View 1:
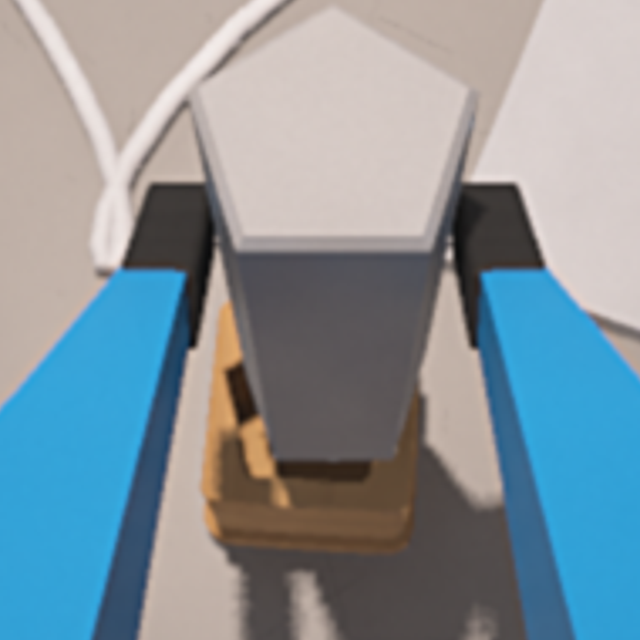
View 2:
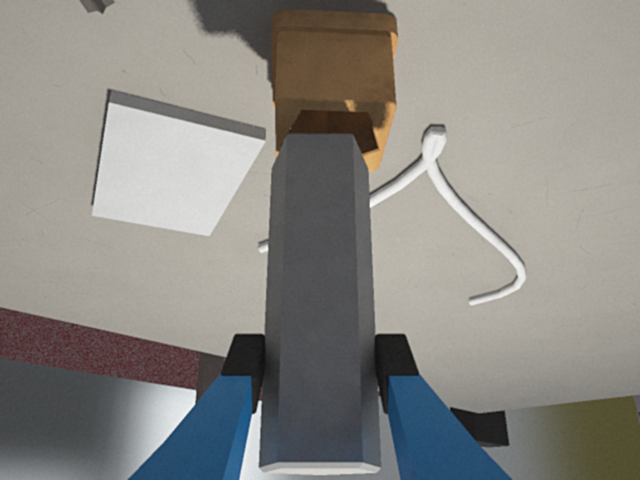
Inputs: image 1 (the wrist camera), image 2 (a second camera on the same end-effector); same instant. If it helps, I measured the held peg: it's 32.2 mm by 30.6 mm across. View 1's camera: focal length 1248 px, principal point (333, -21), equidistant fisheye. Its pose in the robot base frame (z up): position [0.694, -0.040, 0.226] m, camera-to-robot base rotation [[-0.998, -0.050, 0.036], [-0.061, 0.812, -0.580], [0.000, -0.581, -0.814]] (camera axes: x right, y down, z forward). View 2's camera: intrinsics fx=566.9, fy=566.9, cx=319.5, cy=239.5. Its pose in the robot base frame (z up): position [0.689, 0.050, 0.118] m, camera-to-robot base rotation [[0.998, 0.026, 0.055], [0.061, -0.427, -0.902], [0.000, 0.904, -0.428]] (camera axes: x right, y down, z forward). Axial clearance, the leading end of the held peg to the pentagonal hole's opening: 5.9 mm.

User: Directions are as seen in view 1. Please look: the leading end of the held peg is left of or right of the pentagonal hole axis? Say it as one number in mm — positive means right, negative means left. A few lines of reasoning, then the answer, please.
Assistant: Tip at (333, 386), pentagonal hole at (312, 404)
Gap along the axis ≈ 5.9 mm
Pushed straight in, it lands at (333, 396)
Its miss has a component of 21.6 px right
Scale that way ≈ 5.63 px/mm
Offset = 21.6 / 5.63 = 3.8 mm
So: 3.8
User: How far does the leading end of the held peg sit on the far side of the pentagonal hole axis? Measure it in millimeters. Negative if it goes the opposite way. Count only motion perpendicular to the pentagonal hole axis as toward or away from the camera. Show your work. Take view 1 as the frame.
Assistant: View 1: tip at (333, 386), pentagonal hole at (312, 404)
View 2: tip at (319, 156), pentagonal hole at (331, 138)
Let g be the gap along the axis, d the offset away from view 1's camera, and s the offset to the right in view 1
s ≈ 3.8 mm
In view 1 it looks 2.8 mm out along the axis: 0.28 g + 0.96 d - 0.03 s = 2.8
In view 2 it looks 5.6 mm out along the axis: 0.81 g + 0.58 d = 5.6
Solving: g = 6.0 mm, d = 1.3 mm
So: 1.3
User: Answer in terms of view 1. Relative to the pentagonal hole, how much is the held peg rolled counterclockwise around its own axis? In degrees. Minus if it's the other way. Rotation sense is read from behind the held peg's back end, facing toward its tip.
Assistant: 4
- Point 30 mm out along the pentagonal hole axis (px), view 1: (309, 351)
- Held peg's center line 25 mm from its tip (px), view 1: (333, 340)
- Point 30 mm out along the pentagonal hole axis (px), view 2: (332, 220)
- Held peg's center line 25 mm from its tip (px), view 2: (319, 225)
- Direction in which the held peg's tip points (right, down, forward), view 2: [0.00, -0.90, 0.43]
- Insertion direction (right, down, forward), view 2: [0.00, -0.90, 0.43]
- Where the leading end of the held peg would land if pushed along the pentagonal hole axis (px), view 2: (319, 141)
